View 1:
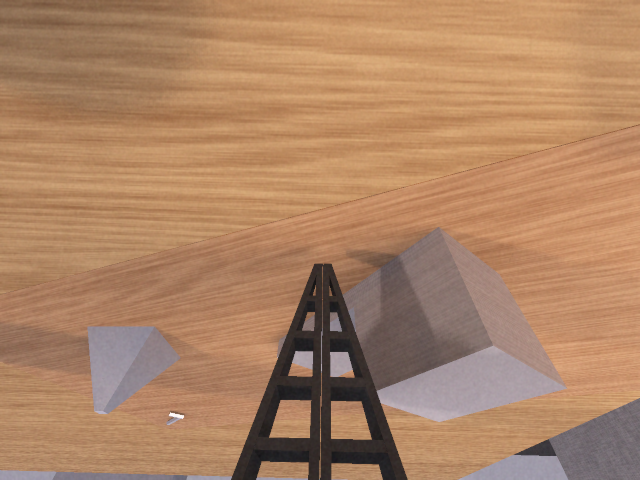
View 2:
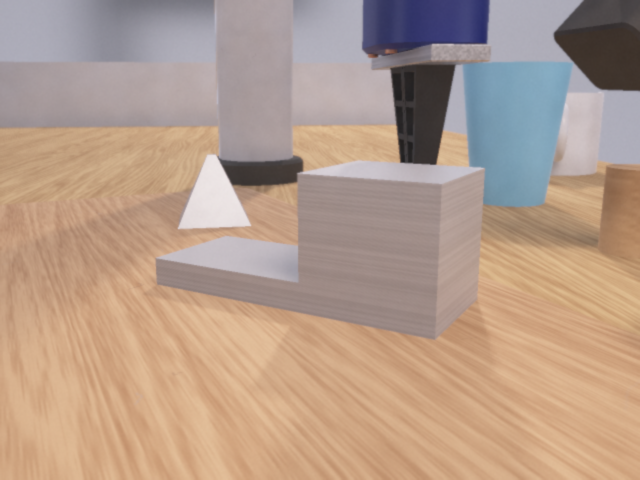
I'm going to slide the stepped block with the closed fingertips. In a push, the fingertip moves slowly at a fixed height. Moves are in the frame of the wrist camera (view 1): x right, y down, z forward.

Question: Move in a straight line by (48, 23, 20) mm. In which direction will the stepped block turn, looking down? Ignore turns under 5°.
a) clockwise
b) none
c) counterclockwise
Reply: a
